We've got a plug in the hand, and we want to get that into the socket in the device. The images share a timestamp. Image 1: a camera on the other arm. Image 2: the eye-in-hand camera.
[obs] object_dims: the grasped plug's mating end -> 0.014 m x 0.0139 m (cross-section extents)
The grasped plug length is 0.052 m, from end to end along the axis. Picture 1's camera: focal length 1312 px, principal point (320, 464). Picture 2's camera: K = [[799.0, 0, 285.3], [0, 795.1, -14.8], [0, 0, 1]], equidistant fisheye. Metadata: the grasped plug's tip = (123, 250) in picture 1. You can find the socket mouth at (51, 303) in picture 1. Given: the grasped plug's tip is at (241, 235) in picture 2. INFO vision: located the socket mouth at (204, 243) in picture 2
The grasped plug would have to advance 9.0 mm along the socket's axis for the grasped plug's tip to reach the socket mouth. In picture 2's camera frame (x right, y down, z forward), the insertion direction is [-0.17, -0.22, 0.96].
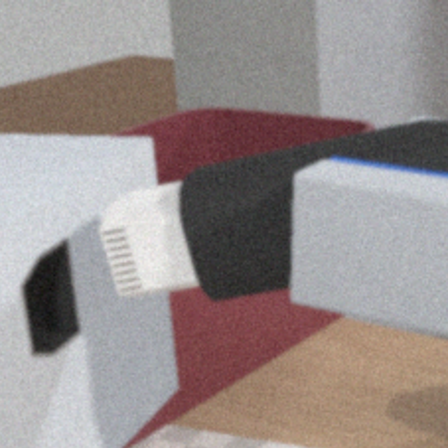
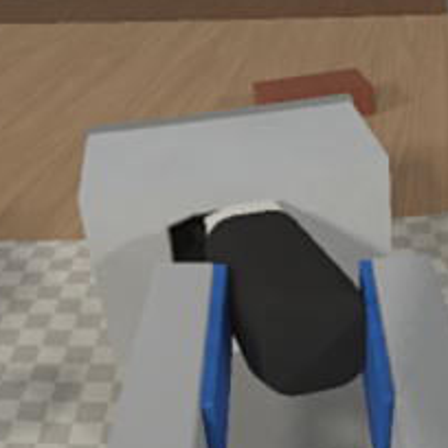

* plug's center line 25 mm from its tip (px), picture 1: (284, 218)
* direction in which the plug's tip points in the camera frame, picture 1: [-0.95, 0.13, 0.27]
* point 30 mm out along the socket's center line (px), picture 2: (217, 325)
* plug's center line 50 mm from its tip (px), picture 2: (310, 339)
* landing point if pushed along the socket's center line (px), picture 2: (236, 214)
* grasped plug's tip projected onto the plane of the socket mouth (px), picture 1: (68, 247)
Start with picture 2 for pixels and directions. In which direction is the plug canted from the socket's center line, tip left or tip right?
left
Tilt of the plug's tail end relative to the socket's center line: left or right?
right
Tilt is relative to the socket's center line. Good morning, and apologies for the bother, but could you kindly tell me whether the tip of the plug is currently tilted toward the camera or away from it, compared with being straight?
Away
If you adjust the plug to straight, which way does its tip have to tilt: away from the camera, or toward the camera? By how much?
Toward the camera, 11 degrees
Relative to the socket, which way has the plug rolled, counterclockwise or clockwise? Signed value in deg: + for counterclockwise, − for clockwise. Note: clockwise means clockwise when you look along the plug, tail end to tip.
-2
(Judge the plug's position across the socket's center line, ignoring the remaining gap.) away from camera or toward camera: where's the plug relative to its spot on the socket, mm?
toward camera, 5.7 mm
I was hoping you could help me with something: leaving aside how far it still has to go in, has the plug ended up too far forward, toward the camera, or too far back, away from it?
forward
